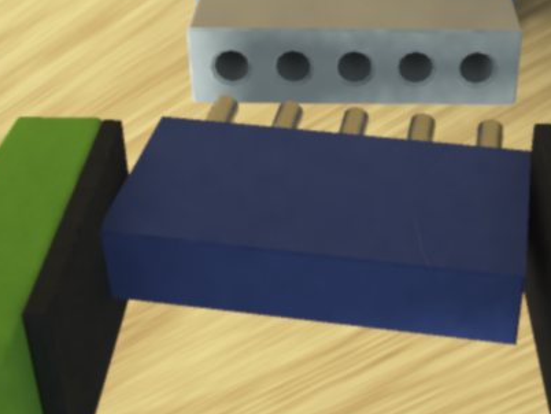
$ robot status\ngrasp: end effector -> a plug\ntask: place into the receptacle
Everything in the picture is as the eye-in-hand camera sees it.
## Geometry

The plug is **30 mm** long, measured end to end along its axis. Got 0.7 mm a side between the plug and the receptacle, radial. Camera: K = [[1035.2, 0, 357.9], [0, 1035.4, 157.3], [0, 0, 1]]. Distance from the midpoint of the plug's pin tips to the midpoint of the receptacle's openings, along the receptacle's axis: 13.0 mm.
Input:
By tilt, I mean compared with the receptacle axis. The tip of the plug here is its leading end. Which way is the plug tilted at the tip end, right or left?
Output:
Right
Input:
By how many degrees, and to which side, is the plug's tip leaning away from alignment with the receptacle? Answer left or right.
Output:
9 degrees, right
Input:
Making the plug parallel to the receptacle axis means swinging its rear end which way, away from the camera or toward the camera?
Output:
toward
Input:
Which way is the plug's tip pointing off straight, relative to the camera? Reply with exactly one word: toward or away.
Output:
toward
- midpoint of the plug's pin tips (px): [356, 118]
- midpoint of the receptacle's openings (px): [354, 68]
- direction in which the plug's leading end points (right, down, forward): [0.16, -0.58, 0.80]
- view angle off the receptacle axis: 27°
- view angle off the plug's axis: 35°
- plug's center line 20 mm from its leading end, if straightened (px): [355, 214]
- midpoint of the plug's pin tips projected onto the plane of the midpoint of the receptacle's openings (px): [356, 67]
